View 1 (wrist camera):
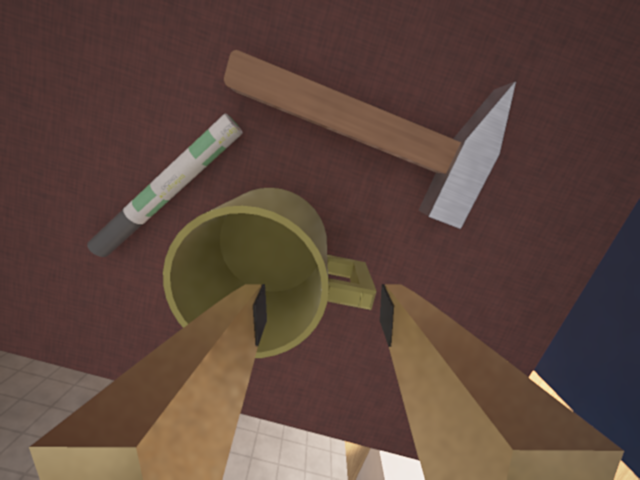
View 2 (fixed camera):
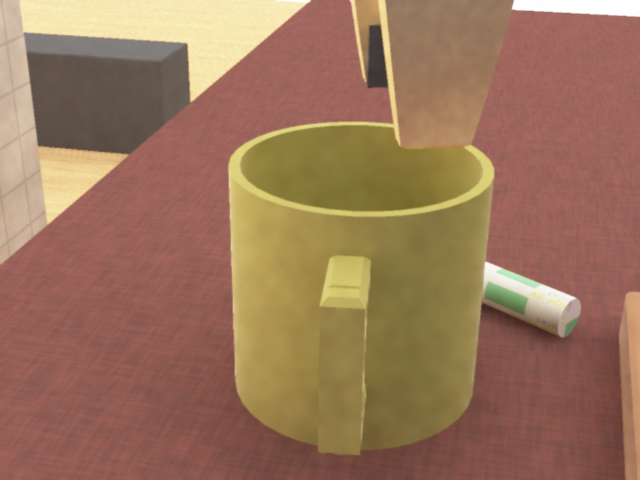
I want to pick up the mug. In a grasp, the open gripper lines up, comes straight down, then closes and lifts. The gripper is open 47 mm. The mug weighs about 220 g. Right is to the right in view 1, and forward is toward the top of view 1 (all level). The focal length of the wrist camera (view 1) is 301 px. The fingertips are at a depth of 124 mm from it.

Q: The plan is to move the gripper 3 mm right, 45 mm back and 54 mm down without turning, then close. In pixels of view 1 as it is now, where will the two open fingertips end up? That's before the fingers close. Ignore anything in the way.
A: [289, 327] and [364, 327]

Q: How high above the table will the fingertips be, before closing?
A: 57 mm

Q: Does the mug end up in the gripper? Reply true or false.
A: false

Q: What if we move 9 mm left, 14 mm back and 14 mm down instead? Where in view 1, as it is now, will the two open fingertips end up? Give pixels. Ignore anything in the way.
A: [253, 314] and [353, 314]

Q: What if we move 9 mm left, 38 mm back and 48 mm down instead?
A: [269, 322] and [347, 322]

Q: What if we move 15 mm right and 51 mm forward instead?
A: [301, 175] and [430, 174]

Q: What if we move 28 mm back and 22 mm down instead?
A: [276, 332] and [369, 333]

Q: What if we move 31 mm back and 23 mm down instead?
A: [278, 335] and [369, 335]

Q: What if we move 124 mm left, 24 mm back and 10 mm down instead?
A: [8, 337] and [108, 337]

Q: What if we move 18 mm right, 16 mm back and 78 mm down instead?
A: [315, 269] and [385, 269]

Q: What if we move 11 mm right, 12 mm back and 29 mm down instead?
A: [297, 296] and [389, 296]
